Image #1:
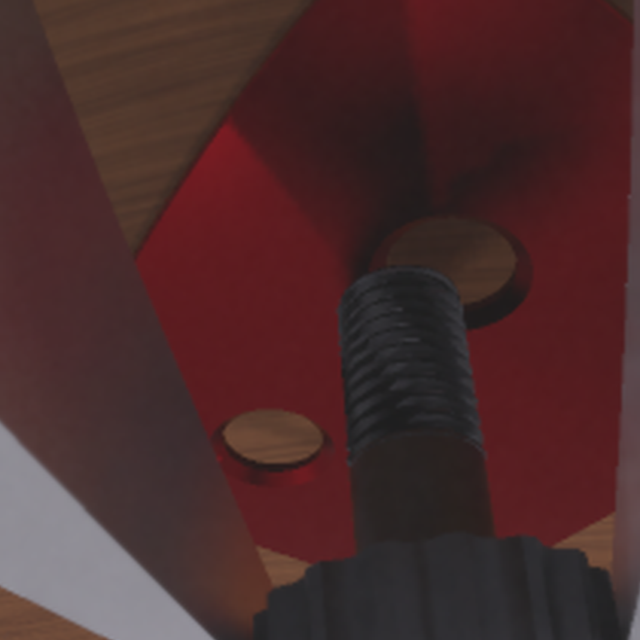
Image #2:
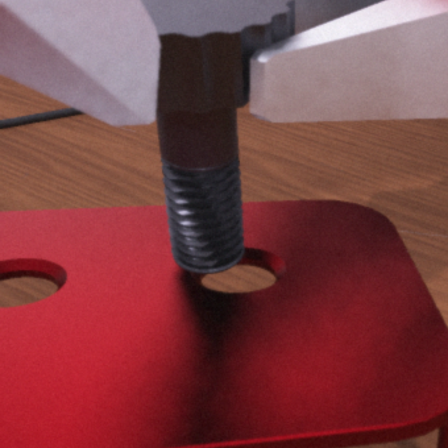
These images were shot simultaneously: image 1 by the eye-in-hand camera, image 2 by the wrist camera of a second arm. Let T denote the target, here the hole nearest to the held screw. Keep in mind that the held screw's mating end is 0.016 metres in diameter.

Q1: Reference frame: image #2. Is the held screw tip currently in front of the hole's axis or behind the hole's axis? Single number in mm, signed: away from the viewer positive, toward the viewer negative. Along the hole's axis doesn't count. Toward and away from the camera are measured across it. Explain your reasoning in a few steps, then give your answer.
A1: Image #2: tip at [208, 253], hole at [238, 268]
Image #1: tip at [399, 302], hole at [451, 276]
Let g be the gap along the axis, d the offset away from image #2's camera, and s the offset to the right in image #2
s ≈ -6.3 mm
In image #2 it looks 3.5 mm out along the axis: 0.87 g + 0.48 d + 0.01 s = 3.5
In image #1 it looks 3.4 mm out along the axis: 0.63 g - 0.52 d - 0.58 s = 3.4
Solving: g = 2.3 mm, d = 3.3 mm
So: 3.3
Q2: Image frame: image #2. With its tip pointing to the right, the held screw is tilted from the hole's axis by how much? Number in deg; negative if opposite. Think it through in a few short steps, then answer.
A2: Tip at [208, 253]
50 mm back along its center line: [190, 38]
If it were straight, that would be at [196, 24]
The difference has a component of 5.9 px to the left
At about 5.48 px/mm, that's 5.9 / 5.48 = 1.1 mm
Its rear end leans asin(1.1 / 50) = 1° that way, so its tip points to the right
So: 1
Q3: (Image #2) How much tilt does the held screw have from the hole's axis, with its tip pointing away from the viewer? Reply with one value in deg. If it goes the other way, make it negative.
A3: 9
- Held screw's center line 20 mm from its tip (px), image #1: [412, 423]
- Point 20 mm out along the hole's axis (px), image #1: [451, 382]
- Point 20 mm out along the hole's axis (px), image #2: [235, 185]
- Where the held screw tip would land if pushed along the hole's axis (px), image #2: [209, 262]
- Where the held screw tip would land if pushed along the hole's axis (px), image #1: [399, 291]
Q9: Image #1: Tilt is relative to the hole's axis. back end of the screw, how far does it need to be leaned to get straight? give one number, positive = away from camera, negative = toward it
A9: -7°
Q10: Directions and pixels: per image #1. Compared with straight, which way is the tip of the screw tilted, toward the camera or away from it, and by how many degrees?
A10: Toward the camera, 7°
